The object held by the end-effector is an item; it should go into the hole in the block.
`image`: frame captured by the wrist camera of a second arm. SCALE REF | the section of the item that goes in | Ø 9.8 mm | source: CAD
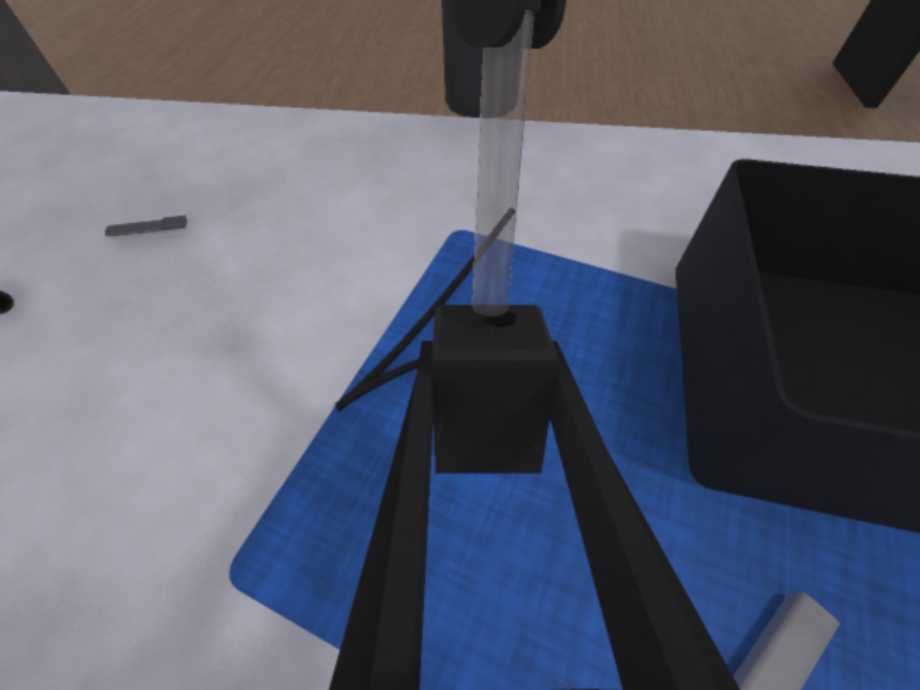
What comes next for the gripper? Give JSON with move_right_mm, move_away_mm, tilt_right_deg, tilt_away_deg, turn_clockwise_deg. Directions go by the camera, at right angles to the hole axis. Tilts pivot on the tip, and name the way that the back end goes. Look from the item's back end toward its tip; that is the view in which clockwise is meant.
{"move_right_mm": 2.9, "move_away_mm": 4.2, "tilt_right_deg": -1, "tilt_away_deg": -2, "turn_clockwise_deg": 0}
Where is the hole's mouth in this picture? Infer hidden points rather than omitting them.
(499, 317)
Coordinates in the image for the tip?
(489, 309)
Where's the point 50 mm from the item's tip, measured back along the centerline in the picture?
(503, 101)
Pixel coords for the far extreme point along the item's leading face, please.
(490, 302)
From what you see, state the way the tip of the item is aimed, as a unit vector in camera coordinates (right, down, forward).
[-0.02, 0.86, 0.51]
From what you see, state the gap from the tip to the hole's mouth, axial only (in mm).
5 mm
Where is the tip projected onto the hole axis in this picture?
(500, 302)
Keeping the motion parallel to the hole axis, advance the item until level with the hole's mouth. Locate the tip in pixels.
(489, 324)
